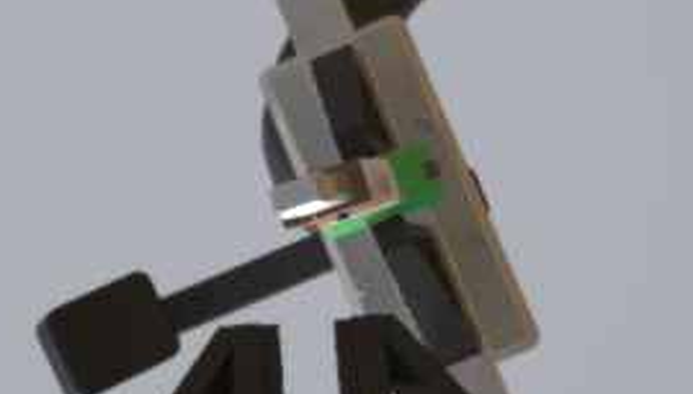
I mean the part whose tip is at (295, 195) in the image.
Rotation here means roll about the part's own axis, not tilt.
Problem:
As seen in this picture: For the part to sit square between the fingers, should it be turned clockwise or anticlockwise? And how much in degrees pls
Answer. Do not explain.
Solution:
Anticlockwise, 4 degrees
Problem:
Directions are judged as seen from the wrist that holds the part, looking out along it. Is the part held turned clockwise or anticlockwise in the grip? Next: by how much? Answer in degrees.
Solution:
Anticlockwise, 4 degrees
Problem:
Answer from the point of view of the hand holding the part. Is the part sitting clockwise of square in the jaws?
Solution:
No
